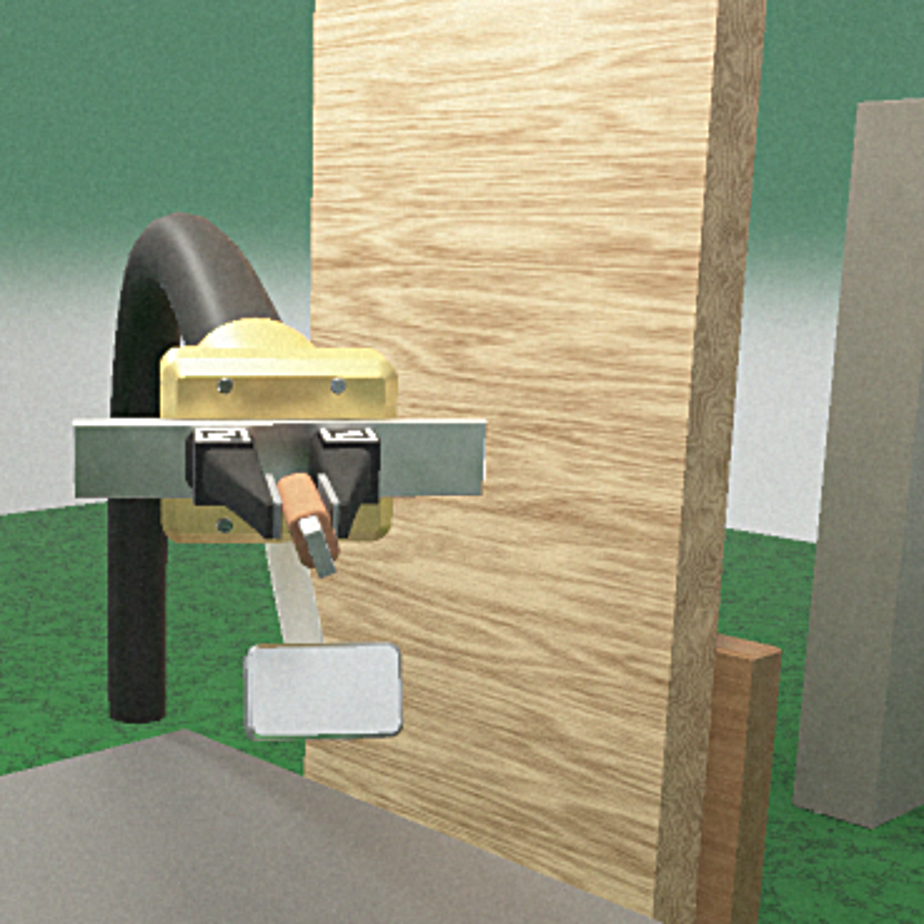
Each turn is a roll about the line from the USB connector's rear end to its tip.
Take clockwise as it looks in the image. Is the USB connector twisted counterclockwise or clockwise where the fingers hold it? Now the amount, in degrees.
Counterclockwise, 20 degrees

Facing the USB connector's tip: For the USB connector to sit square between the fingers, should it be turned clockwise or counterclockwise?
Clockwise

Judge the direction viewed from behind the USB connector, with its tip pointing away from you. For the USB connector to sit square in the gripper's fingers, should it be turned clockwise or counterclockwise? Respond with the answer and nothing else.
Counterclockwise

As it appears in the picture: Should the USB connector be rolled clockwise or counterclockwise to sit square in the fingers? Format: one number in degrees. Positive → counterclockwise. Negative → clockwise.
-20
